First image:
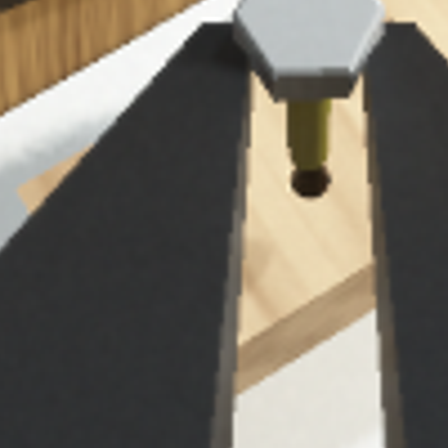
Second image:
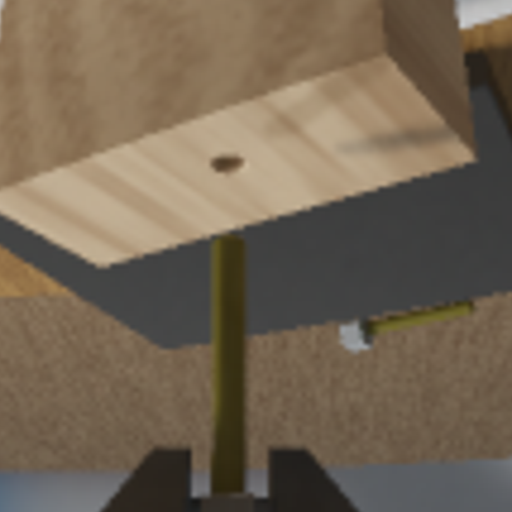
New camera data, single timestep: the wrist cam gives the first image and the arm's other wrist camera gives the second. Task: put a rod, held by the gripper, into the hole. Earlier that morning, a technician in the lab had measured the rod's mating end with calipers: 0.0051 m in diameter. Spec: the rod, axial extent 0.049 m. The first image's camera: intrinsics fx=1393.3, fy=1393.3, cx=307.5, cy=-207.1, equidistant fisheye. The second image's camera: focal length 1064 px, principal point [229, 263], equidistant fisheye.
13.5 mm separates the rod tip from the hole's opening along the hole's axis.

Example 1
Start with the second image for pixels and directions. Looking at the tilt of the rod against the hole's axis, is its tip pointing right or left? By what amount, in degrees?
0 degrees
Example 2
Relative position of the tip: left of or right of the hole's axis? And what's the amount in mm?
0.0 mm
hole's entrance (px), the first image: [308, 179]
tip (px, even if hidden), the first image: [308, 152]
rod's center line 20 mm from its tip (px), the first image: [308, 104]
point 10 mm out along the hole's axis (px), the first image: [308, 159]
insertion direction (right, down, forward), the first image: [0.00, 0.51, 0.86]
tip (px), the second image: [229, 240]
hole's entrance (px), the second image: [229, 164]
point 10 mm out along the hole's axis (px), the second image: [229, 220]
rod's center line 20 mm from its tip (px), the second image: [229, 363]
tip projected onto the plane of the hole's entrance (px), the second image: [229, 164]
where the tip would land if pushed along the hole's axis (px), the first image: [308, 179]
